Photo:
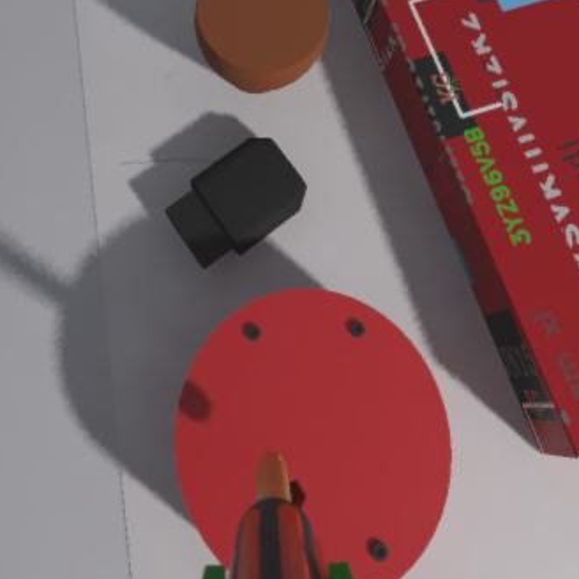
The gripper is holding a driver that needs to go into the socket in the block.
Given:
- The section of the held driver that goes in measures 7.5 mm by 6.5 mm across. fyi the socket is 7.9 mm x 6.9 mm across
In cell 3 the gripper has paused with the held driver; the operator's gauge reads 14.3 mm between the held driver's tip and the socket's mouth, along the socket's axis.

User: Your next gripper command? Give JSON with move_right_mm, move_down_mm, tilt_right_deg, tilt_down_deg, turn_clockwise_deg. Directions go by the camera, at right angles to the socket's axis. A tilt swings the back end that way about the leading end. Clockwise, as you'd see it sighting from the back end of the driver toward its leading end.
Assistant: {"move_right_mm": 5.4, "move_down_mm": 7.5, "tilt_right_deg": 4, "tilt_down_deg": -7, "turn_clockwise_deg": 0}
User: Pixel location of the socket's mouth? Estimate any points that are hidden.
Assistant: (289, 496)
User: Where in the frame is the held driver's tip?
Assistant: (271, 466)
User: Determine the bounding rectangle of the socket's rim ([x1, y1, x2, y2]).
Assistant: [275, 480, 303, 512]
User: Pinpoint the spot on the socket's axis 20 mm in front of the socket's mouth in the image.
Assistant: (296, 504)
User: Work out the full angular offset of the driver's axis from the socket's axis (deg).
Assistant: 8°
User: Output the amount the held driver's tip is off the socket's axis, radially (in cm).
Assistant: 0.93 cm
